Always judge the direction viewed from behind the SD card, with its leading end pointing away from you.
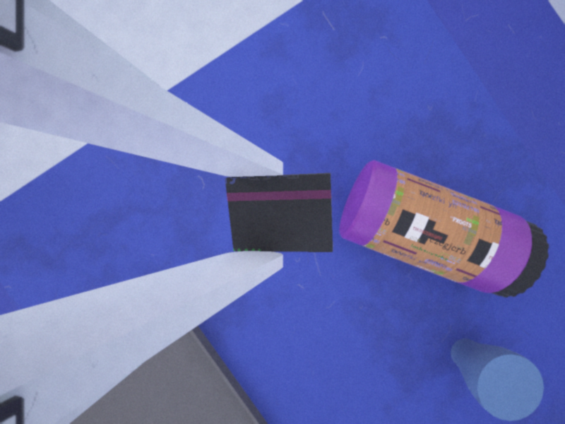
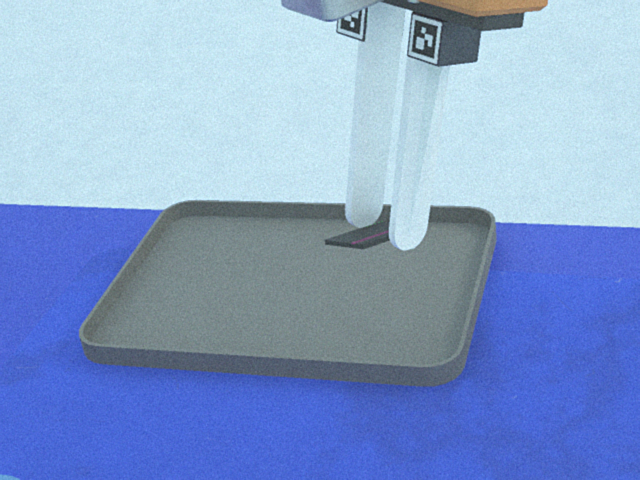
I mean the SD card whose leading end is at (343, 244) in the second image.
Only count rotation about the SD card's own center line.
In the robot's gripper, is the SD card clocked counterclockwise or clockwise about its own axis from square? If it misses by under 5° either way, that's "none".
Clockwise
